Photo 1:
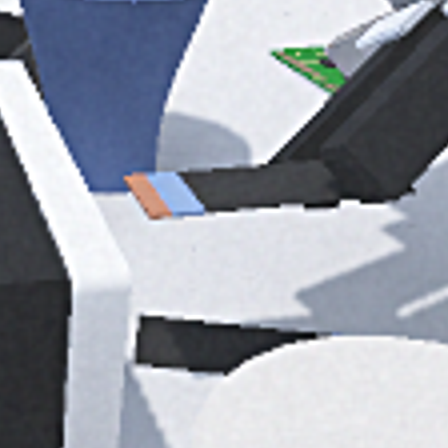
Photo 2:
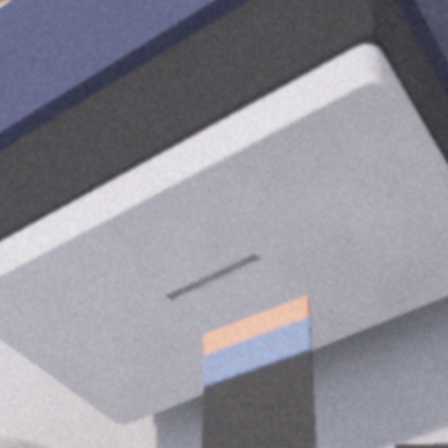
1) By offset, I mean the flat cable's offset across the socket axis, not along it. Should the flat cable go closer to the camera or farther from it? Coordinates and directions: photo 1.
Closer
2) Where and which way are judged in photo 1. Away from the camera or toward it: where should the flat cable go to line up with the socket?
Toward it
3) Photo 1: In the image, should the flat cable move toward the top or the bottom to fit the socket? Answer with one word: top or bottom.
bottom
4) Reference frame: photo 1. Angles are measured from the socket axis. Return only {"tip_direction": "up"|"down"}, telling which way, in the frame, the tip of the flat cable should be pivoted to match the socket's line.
{"tip_direction": "up"}
